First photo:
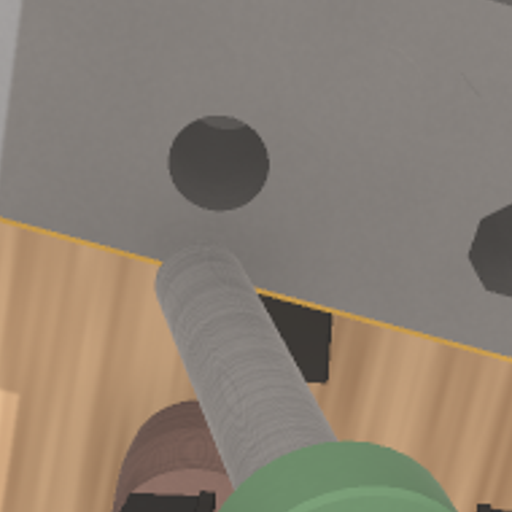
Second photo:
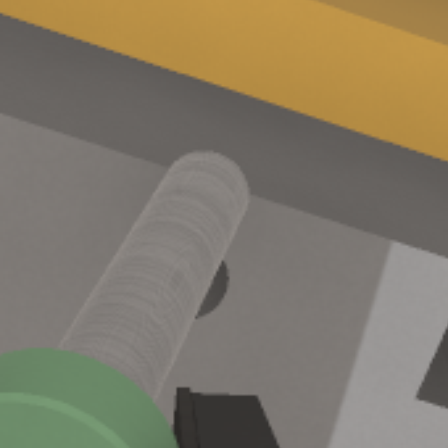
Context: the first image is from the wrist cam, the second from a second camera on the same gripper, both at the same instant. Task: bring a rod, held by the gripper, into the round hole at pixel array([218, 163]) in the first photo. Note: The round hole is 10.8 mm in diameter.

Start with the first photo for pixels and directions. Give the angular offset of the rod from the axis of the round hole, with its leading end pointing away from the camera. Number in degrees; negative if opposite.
2
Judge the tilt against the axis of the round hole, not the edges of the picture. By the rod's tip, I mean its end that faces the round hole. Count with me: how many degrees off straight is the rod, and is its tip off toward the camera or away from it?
2 degrees, away from the camera.
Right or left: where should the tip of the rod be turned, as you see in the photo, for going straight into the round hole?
right
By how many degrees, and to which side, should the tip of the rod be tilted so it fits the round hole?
12° to the right
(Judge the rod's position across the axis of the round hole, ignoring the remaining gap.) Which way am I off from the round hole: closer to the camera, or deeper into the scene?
Deeper into the scene.
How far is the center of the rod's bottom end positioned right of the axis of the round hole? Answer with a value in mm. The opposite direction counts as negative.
-1
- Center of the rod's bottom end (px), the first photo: (200, 284)
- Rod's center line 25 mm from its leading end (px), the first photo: (243, 375)
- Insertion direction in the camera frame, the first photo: [-0.10, -0.40, 0.91]
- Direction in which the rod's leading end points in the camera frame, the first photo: [-0.30, -0.38, 0.87]
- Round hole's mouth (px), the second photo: (182, 279)
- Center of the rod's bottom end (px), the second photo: (206, 192)
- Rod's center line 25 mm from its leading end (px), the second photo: (157, 281)
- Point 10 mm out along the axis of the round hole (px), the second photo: (182, 315)
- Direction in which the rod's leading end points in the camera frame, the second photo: [0.22, -0.38, 0.90]
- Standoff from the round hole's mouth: 4 mm
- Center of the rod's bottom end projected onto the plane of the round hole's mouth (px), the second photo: (205, 180)
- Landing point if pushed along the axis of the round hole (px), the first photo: (201, 272)
